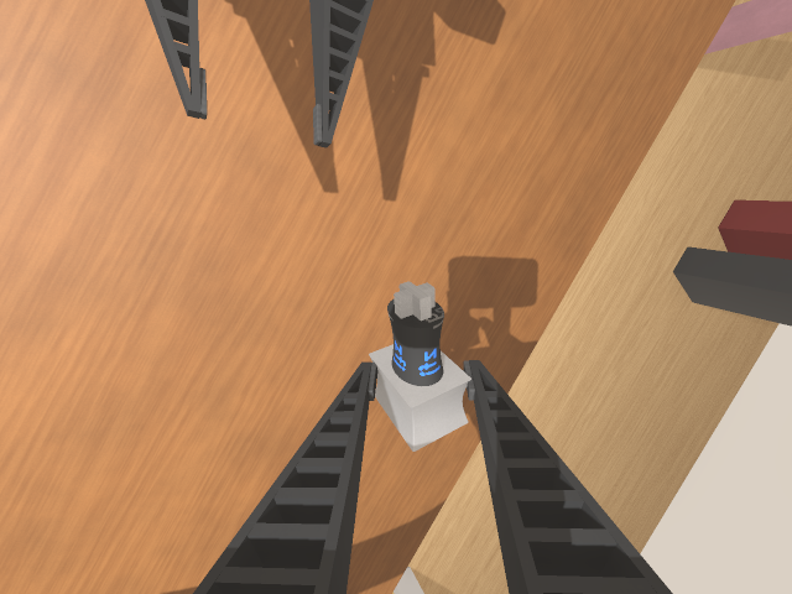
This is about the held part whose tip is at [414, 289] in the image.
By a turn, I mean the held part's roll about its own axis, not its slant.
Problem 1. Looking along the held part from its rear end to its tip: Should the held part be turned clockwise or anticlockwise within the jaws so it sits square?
anticlockwise
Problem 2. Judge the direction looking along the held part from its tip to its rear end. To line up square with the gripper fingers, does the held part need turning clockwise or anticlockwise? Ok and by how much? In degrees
clockwise, 31°
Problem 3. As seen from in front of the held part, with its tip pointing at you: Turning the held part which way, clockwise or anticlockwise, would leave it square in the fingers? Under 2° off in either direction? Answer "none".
clockwise
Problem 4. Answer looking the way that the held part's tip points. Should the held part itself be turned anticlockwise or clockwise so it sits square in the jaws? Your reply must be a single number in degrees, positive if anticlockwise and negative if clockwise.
+31
